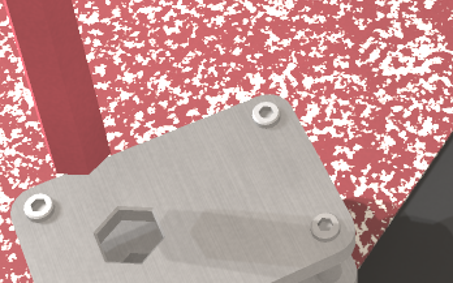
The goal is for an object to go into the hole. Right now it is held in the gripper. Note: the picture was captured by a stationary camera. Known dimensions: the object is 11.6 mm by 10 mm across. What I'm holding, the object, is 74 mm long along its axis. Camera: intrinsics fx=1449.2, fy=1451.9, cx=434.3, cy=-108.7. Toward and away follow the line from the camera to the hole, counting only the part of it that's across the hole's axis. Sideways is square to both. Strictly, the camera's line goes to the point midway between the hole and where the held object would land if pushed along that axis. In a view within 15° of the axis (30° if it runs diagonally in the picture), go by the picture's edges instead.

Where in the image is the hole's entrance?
(129, 234)
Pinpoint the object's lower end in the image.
(80, 154)
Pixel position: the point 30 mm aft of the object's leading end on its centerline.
(46, 33)
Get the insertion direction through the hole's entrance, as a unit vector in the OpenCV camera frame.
[-0.02, 0.69, 0.73]
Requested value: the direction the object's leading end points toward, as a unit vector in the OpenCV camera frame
[0.04, 0.79, 0.61]
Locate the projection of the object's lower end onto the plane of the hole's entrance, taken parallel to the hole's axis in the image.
(96, 209)
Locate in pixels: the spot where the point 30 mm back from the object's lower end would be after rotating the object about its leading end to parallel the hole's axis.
(50, 54)
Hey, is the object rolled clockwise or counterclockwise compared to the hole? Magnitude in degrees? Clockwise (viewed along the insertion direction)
0°
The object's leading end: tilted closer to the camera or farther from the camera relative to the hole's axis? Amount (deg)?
closer, 9°
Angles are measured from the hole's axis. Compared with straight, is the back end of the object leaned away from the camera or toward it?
Away from the camera
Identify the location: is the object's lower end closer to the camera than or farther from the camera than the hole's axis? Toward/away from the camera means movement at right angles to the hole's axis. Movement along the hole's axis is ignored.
farther
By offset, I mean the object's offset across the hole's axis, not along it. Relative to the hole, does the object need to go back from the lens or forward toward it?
Forward toward the lens, 7.5 mm.
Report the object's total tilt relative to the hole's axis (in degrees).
9°
